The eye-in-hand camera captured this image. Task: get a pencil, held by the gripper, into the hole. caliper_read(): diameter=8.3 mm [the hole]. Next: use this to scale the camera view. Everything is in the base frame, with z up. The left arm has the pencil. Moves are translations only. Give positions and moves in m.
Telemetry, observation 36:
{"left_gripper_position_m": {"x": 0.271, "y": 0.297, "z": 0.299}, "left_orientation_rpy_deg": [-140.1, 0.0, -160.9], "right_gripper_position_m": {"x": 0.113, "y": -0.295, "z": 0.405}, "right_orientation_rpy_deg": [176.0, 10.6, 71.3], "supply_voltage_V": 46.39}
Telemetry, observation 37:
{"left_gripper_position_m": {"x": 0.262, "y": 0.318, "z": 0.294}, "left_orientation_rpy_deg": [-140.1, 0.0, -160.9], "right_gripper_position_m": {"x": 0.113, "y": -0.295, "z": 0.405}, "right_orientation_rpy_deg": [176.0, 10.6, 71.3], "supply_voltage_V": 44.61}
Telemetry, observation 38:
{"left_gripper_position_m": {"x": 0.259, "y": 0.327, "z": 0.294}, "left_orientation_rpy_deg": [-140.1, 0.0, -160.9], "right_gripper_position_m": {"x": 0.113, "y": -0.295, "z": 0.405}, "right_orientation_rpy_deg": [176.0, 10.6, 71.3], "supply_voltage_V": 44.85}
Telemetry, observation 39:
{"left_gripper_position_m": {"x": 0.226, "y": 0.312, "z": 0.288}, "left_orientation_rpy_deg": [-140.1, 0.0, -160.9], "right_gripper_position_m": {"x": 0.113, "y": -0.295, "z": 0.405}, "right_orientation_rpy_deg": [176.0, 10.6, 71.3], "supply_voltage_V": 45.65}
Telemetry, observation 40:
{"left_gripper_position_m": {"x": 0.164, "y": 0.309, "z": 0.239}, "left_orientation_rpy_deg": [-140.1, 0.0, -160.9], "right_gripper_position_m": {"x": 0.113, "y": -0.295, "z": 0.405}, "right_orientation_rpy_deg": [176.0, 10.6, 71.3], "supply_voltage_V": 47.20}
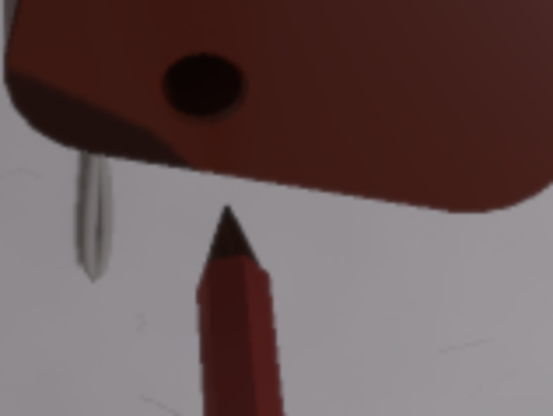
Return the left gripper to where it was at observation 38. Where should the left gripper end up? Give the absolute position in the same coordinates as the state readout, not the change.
{"x": 0.259, "y": 0.327, "z": 0.294}
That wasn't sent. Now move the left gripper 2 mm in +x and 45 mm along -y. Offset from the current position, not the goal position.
{"x": 0.002, "y": -0.045, "z": 0.000}
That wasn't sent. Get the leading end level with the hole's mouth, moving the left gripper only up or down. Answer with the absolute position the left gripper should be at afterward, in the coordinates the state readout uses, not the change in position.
{"x": 0.164, "y": 0.309, "z": 0.237}
